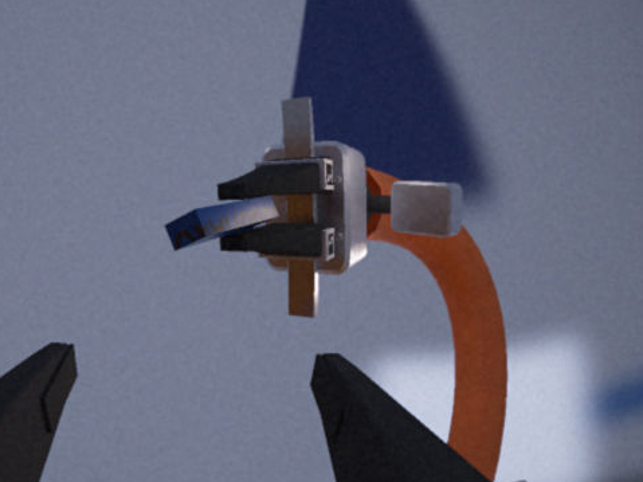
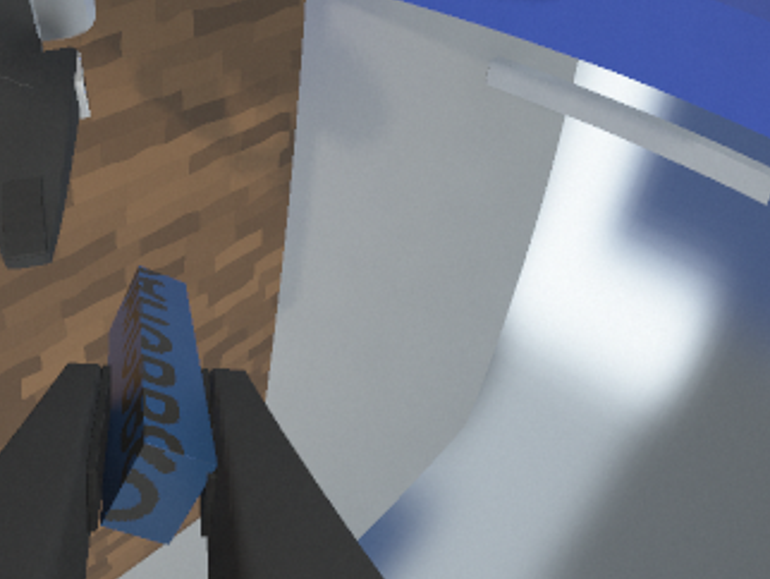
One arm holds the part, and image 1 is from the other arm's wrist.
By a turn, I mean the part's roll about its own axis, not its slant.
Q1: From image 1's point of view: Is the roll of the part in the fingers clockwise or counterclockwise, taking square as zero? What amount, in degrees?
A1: Counterclockwise, 21°
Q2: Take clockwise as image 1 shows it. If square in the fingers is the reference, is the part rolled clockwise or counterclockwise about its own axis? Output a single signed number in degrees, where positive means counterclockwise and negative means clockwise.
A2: +21
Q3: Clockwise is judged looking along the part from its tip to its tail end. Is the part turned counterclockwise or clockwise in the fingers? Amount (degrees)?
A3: Counterclockwise, 21°
